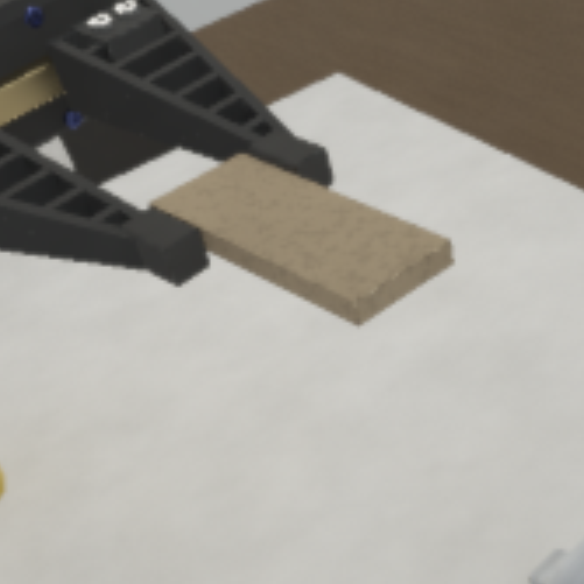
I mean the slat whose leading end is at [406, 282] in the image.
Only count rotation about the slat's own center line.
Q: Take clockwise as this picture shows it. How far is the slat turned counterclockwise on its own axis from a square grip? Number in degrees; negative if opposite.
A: -4.0
